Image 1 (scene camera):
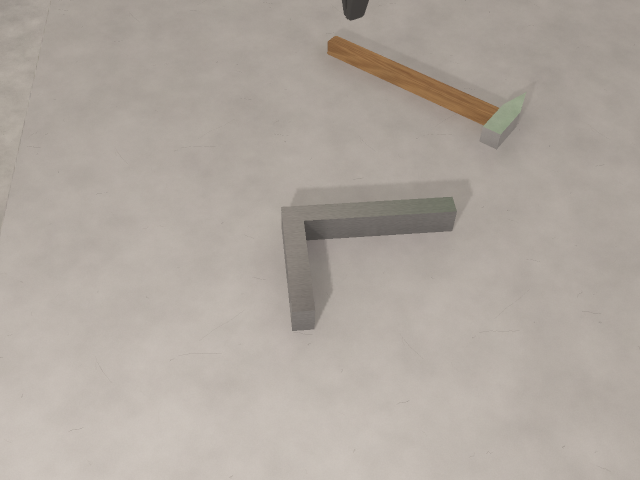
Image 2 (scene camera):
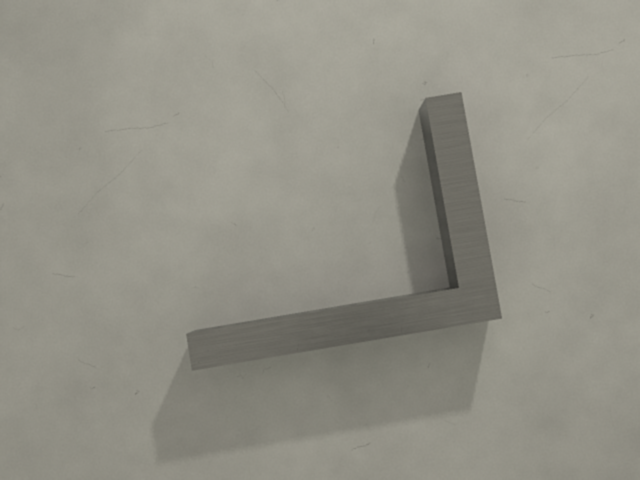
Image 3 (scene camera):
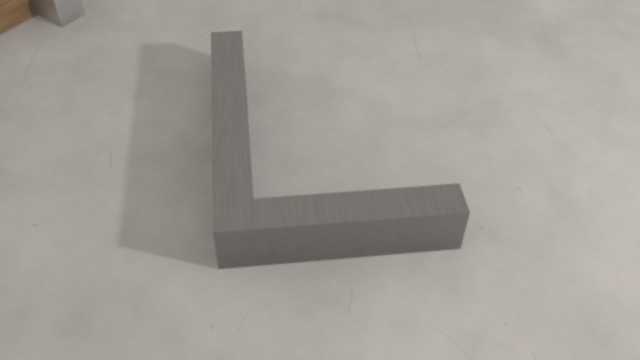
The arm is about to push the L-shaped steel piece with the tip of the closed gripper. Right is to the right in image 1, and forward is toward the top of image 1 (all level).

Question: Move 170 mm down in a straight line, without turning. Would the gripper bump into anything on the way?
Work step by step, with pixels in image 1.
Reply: Path of the gripper's tip: [353, 16] to [343, 164]
Height above the table: 195 mm to 24 mm
Nothing is in the way.
Answer: No
